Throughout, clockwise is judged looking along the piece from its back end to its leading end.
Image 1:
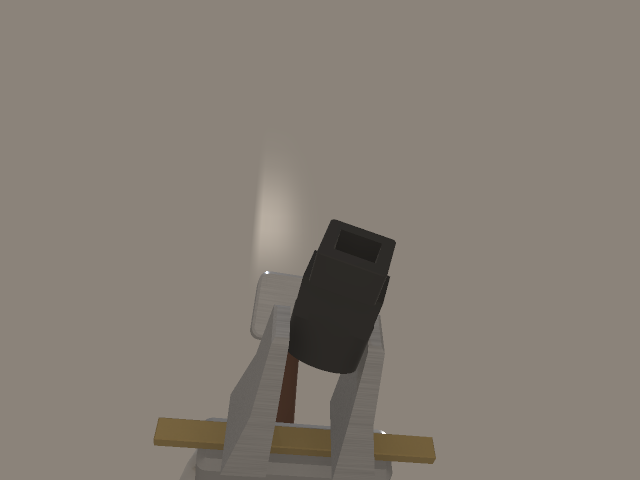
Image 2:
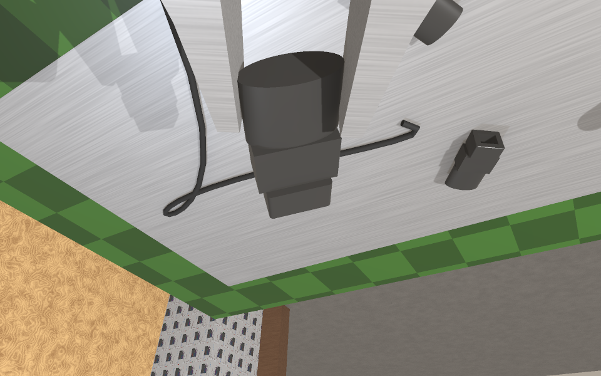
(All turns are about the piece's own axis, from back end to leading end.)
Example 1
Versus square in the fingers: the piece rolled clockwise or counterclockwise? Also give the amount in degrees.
counterclockwise, 16.3°
